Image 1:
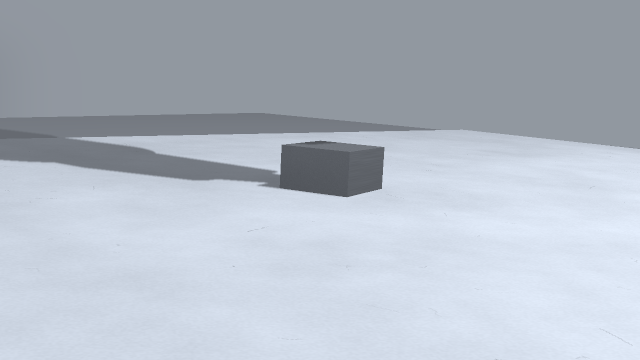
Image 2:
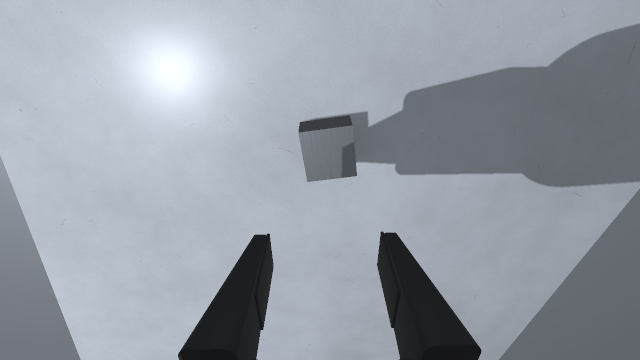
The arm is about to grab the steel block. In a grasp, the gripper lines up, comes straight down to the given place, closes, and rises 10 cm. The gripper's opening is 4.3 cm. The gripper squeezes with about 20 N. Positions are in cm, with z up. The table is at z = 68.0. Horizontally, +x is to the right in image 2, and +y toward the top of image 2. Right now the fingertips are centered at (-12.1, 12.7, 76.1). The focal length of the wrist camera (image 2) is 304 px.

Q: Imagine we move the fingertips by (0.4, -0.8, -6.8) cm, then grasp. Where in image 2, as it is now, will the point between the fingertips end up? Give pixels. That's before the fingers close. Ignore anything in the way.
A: (328, 180)

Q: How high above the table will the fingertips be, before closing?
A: 1.3 cm

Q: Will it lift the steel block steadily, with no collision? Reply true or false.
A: true

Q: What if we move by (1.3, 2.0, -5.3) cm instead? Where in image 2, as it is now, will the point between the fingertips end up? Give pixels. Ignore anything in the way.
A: (347, 148)

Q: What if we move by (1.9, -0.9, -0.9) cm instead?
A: (368, 249)

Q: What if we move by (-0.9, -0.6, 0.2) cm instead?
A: (304, 264)

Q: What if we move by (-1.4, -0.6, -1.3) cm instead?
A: (293, 239)
